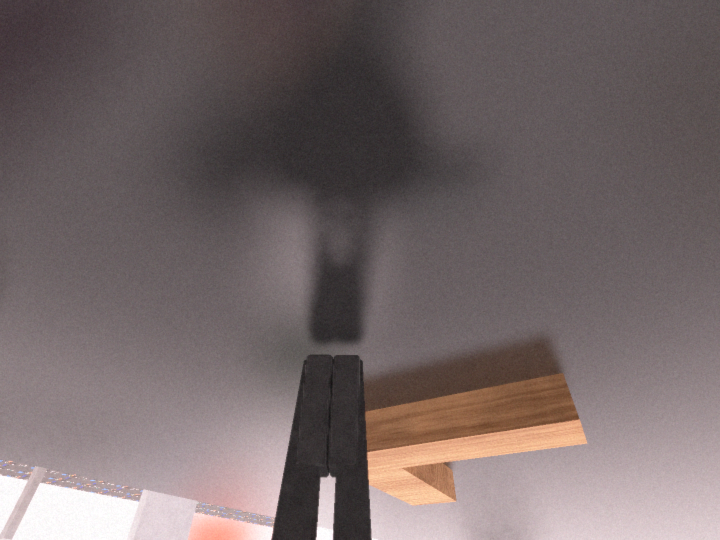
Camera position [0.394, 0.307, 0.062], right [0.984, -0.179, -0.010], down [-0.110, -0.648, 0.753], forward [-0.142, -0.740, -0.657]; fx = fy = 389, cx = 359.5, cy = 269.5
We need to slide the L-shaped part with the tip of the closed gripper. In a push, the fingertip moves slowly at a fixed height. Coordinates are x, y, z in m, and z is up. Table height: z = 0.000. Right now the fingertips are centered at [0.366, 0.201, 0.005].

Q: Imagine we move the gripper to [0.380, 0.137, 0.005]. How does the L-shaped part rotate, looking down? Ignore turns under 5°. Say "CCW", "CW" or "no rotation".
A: no rotation

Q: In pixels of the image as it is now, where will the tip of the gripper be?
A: [399, 432]
